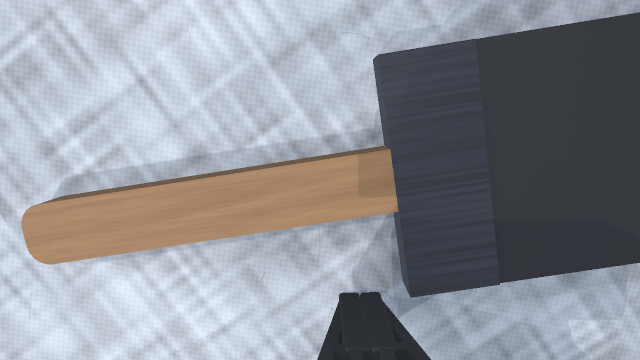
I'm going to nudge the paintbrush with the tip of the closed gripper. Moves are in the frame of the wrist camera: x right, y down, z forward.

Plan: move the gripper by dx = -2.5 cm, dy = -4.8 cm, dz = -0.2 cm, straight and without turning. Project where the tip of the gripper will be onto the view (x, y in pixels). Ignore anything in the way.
(276, 165)

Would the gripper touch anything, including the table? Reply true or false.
true

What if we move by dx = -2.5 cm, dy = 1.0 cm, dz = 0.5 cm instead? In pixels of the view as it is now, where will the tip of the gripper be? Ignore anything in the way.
(280, 350)
